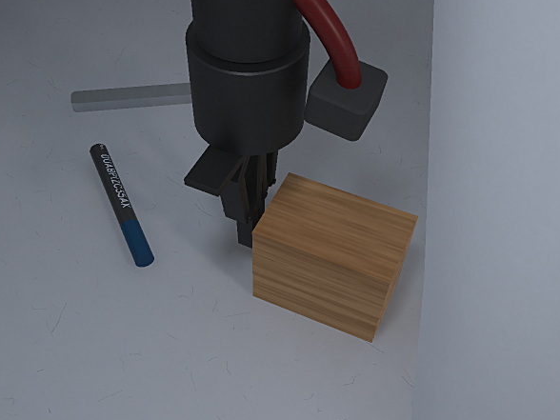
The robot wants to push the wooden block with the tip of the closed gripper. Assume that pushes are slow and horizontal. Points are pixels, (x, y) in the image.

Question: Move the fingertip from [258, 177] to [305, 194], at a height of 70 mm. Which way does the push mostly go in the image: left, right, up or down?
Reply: right

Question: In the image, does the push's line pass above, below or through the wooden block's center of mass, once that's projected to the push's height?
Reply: Above it

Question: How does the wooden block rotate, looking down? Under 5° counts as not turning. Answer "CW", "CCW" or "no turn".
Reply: CW
